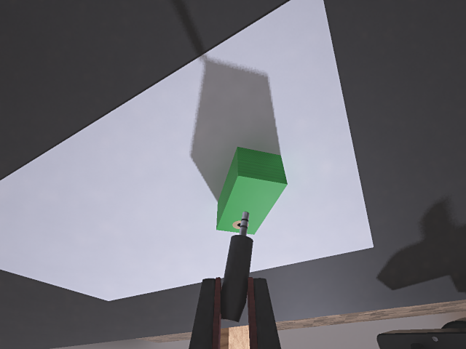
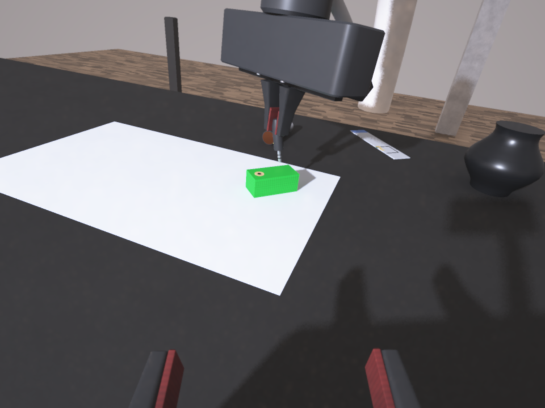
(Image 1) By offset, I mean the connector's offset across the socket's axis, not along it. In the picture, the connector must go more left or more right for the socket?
More left
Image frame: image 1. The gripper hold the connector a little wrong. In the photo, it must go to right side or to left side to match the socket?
Left side
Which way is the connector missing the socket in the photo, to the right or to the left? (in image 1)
It's missing it to the right.
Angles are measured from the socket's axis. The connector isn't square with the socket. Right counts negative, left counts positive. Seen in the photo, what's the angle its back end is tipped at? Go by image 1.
10°
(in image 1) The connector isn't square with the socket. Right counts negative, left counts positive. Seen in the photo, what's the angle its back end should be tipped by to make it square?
-10°
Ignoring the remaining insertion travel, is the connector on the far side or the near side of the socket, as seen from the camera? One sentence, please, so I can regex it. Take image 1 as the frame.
It is on the near side.
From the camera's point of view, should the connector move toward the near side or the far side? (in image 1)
Toward the far side.
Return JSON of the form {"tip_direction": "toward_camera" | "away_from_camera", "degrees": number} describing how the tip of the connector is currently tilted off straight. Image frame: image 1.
{"tip_direction": "toward_camera", "degrees": 5}
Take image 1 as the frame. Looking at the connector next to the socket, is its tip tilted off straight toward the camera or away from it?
Its tip is tilted off toward the camera.
